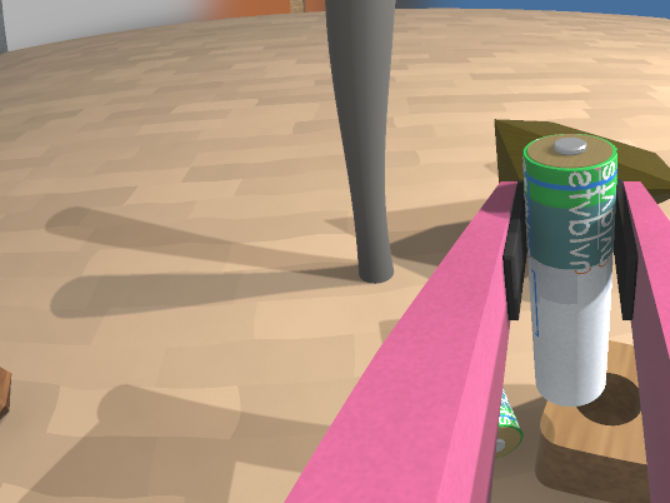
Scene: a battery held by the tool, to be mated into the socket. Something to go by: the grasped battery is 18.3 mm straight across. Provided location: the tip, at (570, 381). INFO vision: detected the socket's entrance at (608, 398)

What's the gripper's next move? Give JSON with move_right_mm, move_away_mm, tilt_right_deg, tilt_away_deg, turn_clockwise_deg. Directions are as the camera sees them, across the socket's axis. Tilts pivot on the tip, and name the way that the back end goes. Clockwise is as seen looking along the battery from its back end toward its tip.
{"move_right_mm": 11.2, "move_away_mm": 8.4, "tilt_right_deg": 6, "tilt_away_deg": 1, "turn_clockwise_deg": 0}
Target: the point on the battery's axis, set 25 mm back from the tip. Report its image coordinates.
(570, 310)
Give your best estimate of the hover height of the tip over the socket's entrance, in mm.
13.9
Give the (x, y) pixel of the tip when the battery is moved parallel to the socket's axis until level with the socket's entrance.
(565, 412)
